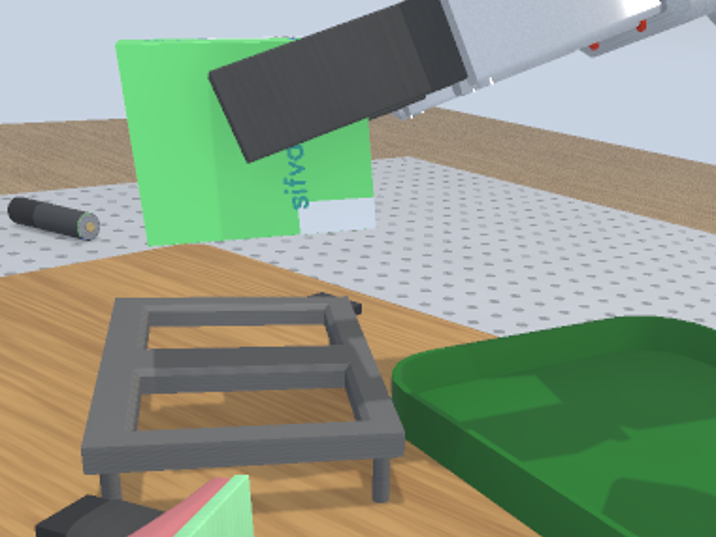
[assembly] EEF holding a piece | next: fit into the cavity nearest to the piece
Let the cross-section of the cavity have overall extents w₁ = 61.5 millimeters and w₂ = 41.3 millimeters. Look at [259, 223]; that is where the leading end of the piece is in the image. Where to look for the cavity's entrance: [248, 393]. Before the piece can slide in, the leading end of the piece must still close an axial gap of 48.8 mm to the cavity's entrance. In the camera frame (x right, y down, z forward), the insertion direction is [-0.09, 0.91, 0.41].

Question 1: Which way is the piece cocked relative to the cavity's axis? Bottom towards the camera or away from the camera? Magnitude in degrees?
2.8° towards
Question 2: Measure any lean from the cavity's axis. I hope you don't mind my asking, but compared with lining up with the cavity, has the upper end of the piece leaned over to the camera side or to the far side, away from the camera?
Far side
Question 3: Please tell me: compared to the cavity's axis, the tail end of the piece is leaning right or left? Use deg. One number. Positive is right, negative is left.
-4.9
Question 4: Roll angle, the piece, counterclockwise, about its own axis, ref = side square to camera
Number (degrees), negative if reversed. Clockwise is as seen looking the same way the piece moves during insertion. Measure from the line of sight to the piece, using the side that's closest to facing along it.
4.1
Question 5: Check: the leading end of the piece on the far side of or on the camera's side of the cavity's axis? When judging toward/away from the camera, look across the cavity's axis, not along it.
Far side
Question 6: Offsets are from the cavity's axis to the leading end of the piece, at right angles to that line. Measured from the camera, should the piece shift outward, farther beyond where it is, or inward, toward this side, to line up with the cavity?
Inward
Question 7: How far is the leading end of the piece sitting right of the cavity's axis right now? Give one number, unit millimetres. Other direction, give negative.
5
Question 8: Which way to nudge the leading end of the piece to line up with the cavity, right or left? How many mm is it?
5 mm left
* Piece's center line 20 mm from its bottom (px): [250, 151]
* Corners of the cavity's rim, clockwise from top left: [139, 371], [344, 365], [363, 417], [132, 428]
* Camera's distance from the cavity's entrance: 30.8 cm
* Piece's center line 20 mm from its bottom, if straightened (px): [257, 151]
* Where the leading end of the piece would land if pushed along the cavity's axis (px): [264, 382]
